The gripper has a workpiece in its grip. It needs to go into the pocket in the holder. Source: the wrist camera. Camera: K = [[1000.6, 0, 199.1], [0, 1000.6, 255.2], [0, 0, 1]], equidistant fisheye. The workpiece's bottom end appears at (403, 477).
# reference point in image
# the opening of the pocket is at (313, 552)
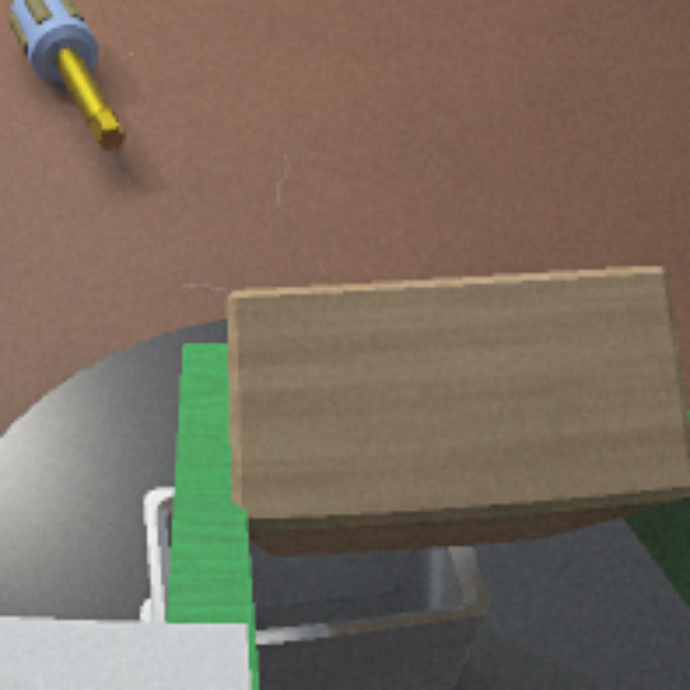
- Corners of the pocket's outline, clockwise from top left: (165, 504), (431, 479), (468, 598), (178, 632)
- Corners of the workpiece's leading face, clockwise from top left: (268, 420), (527, 404), (538, 533), (273, 550)
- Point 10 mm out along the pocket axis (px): (320, 512)
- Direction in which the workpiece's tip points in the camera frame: [0.11, 0.33, 0.94]
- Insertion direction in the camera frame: [0.00, 0.77, 0.64]
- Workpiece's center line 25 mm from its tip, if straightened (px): (433, 353)
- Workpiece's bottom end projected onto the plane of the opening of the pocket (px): (395, 512)
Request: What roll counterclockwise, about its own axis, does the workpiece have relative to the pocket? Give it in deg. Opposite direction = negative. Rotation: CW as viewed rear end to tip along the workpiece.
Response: -6
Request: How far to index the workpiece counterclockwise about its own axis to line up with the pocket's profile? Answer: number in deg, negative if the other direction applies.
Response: 6
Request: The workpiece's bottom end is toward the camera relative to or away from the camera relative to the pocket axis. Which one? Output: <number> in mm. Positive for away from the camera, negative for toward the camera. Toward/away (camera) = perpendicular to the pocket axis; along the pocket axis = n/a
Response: 9.9
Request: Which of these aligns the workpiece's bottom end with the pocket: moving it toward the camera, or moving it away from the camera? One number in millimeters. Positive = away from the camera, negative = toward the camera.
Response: -9.9
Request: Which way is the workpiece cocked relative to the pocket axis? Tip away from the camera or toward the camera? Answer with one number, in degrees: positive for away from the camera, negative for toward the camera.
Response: 32
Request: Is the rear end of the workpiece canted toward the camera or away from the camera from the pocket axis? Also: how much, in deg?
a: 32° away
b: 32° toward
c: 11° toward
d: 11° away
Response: b
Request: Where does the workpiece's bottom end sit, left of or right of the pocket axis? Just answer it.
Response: Right
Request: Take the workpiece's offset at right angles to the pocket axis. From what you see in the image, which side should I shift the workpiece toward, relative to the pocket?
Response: The left
